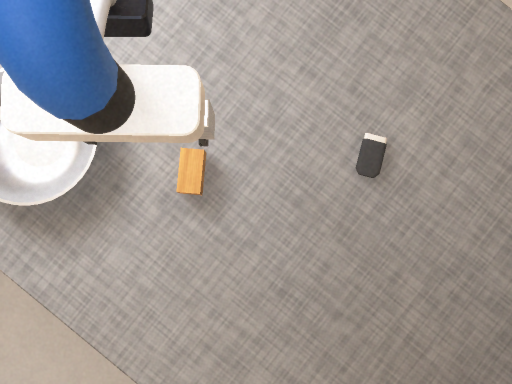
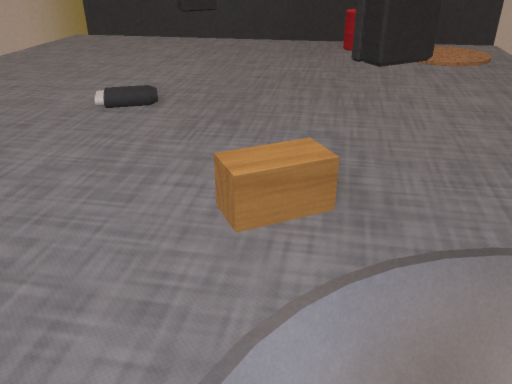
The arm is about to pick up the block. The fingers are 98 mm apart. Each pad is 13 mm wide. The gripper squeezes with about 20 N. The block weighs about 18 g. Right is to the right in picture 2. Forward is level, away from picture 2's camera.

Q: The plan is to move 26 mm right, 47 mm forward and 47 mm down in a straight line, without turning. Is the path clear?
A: Yes
